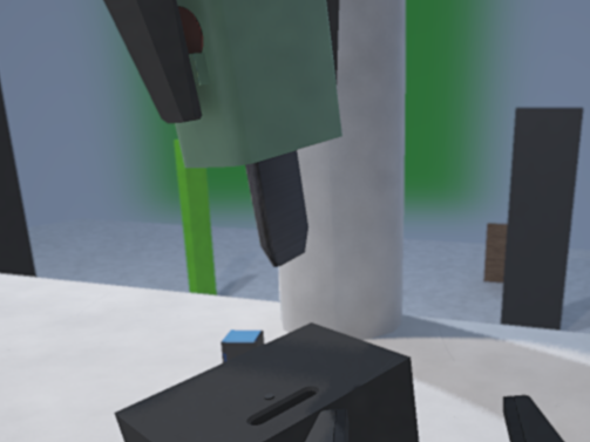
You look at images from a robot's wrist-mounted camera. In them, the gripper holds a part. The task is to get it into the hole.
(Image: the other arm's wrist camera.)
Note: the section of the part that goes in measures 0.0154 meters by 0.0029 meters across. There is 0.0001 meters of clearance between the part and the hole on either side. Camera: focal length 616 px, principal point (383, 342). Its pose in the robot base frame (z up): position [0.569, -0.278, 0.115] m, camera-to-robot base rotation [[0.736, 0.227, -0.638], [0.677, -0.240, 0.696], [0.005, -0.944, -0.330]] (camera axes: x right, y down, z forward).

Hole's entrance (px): (284, 404)
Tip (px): (289, 259)
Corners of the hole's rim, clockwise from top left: (247, 419), (309, 386), (318, 391), (256, 425)
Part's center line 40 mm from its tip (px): (253, 43)
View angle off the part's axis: 74 degrees
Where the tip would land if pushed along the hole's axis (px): (308, 365)
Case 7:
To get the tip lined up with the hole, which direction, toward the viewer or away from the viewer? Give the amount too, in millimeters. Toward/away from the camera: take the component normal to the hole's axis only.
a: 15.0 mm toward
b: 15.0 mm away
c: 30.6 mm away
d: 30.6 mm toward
a
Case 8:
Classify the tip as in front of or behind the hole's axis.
Behind
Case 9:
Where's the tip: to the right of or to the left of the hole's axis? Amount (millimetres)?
Right, 6.6 mm
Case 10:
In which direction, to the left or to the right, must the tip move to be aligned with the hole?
Left
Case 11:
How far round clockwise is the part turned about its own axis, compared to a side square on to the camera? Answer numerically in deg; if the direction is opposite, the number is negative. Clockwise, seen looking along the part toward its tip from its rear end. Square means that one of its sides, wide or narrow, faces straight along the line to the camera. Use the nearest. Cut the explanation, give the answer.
36
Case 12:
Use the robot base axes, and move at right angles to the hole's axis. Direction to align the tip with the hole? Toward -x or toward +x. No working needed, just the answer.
+x
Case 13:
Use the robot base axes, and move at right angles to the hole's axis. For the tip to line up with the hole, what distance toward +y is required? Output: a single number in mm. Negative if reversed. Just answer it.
-13.9
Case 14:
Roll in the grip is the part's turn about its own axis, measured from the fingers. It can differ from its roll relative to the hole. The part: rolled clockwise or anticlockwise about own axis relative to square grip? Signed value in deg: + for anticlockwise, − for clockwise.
0
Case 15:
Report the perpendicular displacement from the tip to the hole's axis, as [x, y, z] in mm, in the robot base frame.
[8.4, -13.9, -2.2]
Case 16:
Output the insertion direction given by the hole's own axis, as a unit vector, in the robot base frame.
[0.01, 0.16, -0.99]
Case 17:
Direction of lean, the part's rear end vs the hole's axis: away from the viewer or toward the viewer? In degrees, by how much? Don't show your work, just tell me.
Away, 1 degree
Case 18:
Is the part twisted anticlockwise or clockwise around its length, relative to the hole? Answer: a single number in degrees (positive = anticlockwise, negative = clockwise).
20
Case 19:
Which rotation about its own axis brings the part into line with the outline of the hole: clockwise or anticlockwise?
Clockwise
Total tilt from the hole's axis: 1 degree
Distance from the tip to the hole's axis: 16.4 mm
